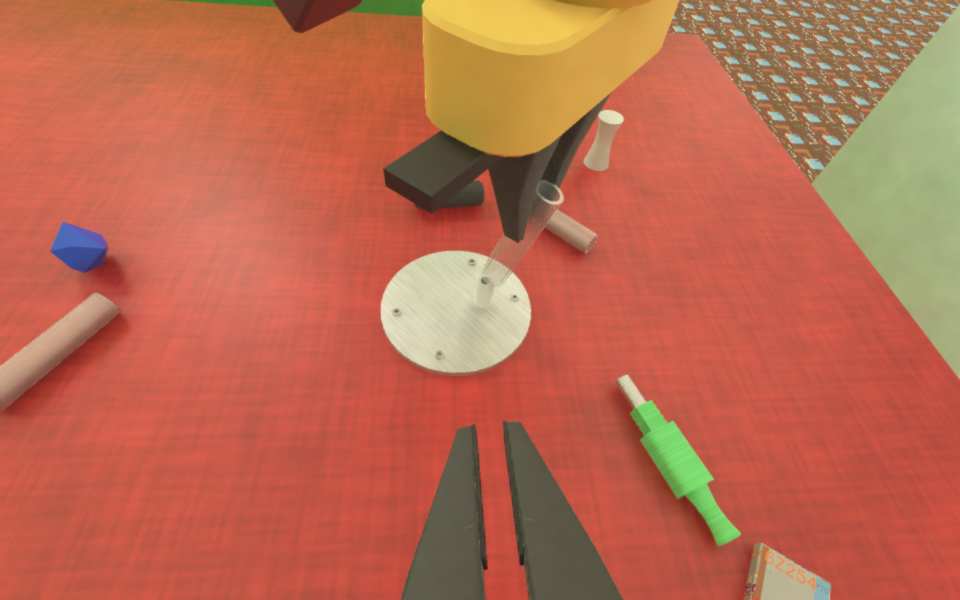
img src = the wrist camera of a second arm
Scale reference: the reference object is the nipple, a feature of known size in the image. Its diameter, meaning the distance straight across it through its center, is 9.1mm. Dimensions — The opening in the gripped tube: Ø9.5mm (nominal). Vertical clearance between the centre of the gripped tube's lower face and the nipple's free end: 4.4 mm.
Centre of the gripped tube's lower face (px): (492, 276)
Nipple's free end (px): (485, 280)
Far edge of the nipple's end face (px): (486, 275)
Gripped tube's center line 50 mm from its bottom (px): (543, 200)
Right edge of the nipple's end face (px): (492, 281)
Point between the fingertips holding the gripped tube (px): (526, 225)
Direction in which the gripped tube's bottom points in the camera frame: [-0.38, 0.53, 0.76]
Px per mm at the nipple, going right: 2.1
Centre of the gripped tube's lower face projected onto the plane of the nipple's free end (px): (492, 282)
